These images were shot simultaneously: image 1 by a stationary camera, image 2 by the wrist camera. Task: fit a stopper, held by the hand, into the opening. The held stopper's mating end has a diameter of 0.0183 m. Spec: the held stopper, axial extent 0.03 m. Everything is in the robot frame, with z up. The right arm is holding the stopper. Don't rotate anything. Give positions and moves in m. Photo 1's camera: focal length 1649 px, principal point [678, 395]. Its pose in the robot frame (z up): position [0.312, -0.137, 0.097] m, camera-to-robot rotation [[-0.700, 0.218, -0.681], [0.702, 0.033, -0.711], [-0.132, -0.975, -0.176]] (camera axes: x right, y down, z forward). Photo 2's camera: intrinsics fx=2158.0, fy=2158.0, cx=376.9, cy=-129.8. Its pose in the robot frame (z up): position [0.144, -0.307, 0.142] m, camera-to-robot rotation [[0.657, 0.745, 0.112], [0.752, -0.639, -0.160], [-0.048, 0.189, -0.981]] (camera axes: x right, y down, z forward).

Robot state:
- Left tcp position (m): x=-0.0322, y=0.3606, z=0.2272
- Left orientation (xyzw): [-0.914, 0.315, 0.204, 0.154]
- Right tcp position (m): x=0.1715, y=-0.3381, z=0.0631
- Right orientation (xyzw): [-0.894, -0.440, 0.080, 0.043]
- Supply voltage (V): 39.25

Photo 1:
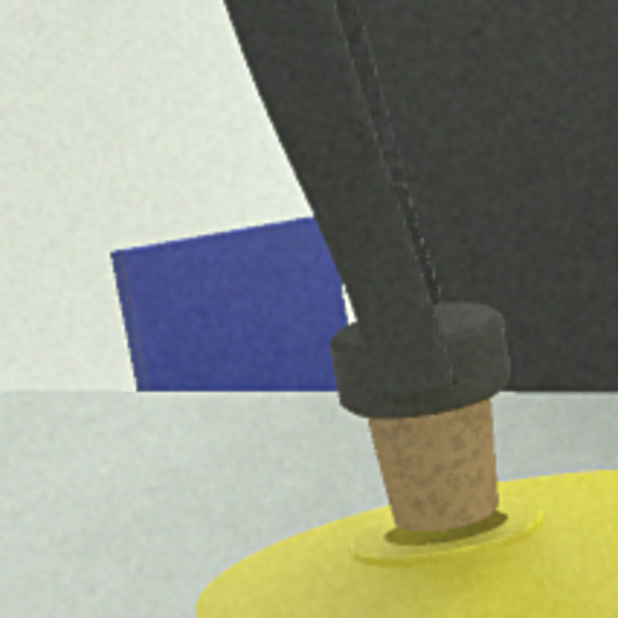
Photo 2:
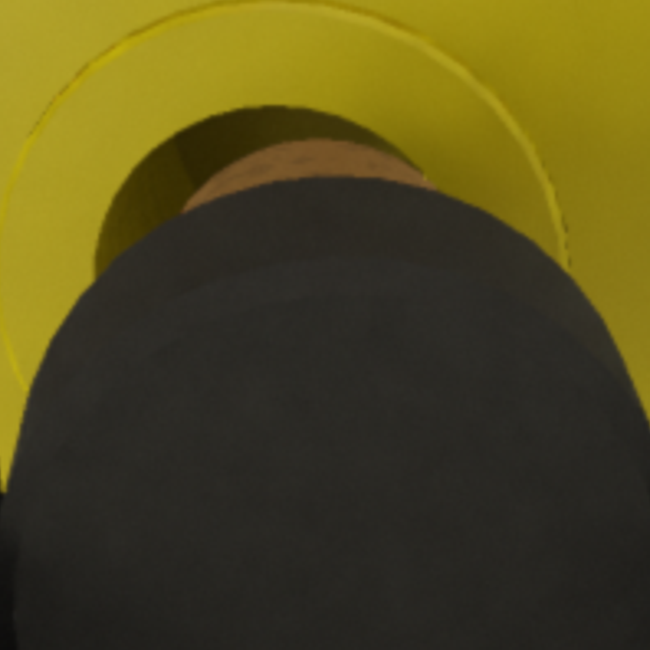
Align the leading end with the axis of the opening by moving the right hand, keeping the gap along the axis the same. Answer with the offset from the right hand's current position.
x=-0.0009, y=-0.0021, z=0.0000
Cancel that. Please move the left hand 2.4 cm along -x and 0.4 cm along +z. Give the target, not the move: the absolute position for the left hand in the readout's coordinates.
x=-0.0562, y=0.3606, z=0.2312
